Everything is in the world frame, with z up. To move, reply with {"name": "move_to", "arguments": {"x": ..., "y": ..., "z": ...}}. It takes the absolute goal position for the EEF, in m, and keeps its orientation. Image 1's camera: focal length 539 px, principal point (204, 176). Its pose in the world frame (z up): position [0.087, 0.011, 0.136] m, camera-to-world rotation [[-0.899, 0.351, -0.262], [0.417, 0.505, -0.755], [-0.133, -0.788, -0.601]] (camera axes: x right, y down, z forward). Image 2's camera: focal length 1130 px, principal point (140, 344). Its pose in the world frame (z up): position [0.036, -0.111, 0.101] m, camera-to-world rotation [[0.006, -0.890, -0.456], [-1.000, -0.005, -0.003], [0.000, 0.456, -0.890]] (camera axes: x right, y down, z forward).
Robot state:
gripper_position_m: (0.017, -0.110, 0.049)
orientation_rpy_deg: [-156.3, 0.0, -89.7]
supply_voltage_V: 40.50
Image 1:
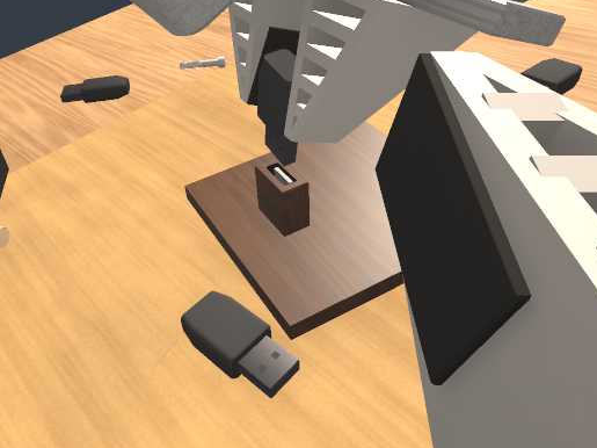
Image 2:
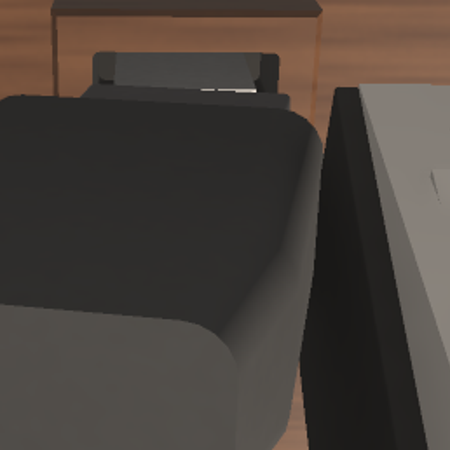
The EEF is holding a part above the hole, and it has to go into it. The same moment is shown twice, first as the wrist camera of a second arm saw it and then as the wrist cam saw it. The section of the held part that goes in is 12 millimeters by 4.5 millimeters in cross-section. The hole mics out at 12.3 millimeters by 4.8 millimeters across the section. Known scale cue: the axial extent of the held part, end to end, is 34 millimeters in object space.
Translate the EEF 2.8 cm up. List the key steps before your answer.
Now at (0.017, -0.110, 0.049)
Move by (0.000, 0.000, 0.028)
x: 0.017 + 0.000 = 0.017
y: -0.110 + 0.000 = -0.110
z: 0.049 + 0.028 = 0.077
Answer: {"name": "move_to", "arguments": {"x": 0.017, "y": -0.110, "z": 0.077}}
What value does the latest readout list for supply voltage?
40.50 V
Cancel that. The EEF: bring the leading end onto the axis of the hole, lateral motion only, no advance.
{"name": "move_to", "arguments": {"x": 0.017, "y": -0.110, "z": 0.049}}
